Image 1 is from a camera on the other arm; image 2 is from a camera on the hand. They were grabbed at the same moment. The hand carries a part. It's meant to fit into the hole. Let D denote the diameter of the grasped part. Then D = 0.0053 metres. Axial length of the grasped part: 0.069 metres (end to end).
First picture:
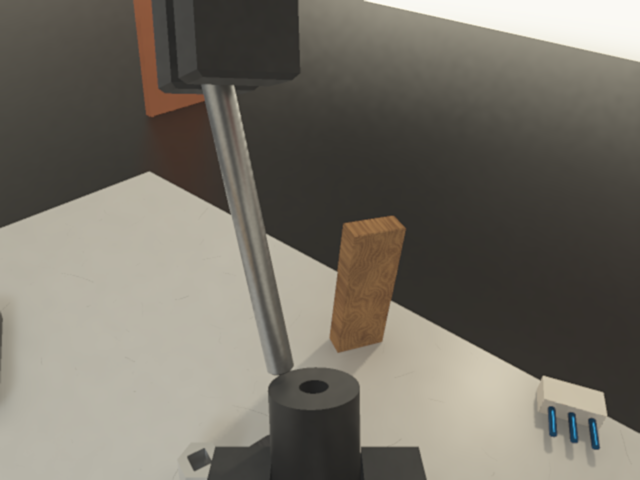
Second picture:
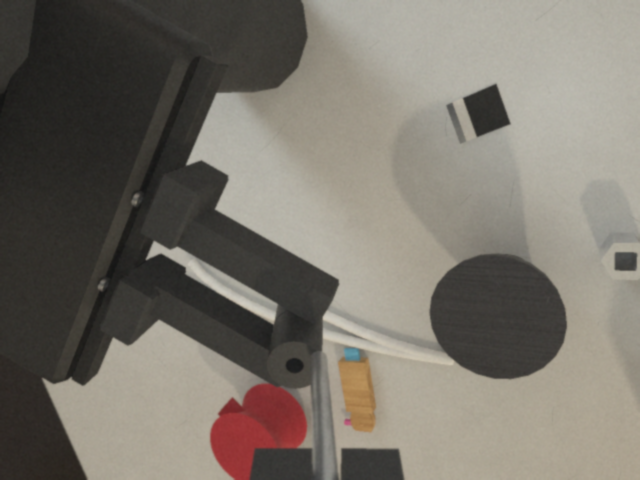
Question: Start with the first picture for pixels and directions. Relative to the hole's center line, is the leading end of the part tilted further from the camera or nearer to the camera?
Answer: Further
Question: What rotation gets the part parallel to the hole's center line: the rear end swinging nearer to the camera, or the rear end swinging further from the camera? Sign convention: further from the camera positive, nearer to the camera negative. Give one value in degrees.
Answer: 2
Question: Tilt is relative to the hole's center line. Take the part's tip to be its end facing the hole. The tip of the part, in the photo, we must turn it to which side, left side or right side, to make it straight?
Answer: left
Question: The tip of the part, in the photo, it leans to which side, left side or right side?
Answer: right
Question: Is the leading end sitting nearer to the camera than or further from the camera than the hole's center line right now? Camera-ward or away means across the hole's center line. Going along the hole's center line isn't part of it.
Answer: Further
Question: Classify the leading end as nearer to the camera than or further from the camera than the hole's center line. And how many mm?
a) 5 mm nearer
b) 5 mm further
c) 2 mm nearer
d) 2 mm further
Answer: b
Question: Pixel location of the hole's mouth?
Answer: [313, 386]
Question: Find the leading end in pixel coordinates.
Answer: [281, 369]
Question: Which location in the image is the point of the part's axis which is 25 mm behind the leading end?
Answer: [253, 244]
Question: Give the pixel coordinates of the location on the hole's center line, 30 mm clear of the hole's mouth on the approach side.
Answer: [309, 223]
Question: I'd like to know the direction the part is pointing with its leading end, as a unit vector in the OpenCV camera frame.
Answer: [0.18, 0.96, 0.22]
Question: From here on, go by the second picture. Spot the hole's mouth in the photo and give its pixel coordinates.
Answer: [294, 365]
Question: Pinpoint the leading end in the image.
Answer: [318, 358]
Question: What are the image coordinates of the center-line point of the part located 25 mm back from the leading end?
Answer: [321, 401]
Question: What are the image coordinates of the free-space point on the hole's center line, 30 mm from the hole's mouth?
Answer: [288, 436]
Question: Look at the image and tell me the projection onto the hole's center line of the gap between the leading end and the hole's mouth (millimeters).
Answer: 1
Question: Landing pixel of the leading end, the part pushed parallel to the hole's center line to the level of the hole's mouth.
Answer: [318, 356]
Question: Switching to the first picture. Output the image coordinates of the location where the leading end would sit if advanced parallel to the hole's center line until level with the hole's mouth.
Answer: [281, 375]
